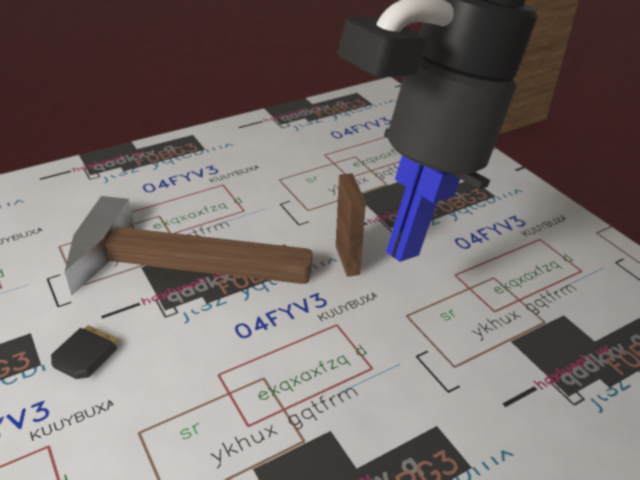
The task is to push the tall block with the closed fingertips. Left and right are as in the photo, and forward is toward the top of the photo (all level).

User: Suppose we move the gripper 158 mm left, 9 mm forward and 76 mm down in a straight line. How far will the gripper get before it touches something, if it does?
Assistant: About 146 mm
